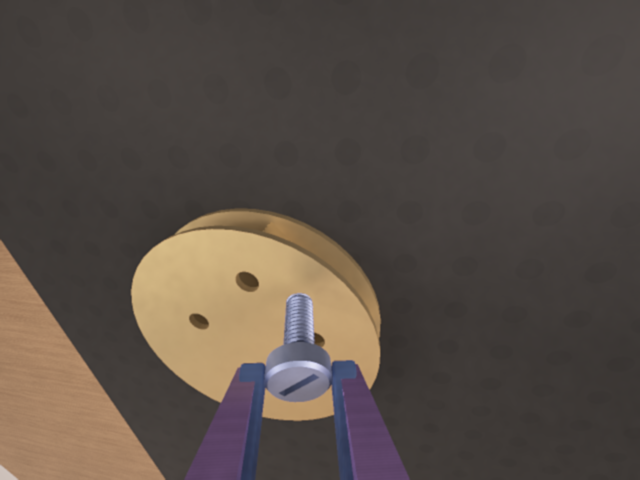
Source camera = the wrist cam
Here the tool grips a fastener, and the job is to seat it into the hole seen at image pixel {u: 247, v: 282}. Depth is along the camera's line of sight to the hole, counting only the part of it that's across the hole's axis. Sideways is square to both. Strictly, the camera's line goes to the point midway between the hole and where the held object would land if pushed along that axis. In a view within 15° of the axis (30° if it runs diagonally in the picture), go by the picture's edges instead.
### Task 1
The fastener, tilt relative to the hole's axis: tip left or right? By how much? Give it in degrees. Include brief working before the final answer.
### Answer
Tip at [299, 302]
30 mm back along its center line: [298, 362]
If it were straight, that would be at [277, 358]
The difference has a component of 20.7 px right
At about 2.8 px/mm, that's 20.7 / 2.8 = 7.4 mm
Its rear end leans asin(7.4 / 30) = 14° that way, so its tip points left
Answer: left, 14°
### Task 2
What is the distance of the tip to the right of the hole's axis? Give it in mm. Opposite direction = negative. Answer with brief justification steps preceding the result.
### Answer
Tip at [299, 302], hole at [247, 282]
Gap along the axis ≈ 9.1 mm
Pushed straight in, it lands at [304, 289]
Its miss has a component of 53.8 px right
Scale that way ≈ 2.08 px/mm
Offset = 53.8 / 2.08 = 25.9 mm
Answer: 25.9
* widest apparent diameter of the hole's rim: 25 px
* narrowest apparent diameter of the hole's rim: 18 px
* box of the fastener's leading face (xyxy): [286, 292, 312, 311]
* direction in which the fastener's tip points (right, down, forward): [-0.06, -0.53, 0.85]
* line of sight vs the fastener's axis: 44°
